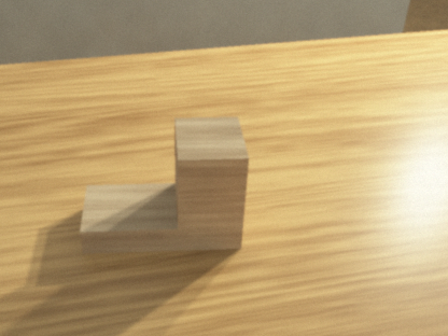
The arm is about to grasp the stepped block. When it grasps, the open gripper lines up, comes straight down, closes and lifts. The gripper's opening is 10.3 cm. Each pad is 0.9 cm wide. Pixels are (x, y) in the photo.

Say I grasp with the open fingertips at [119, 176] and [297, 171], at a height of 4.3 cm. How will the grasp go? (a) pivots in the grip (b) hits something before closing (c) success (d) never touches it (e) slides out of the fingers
c
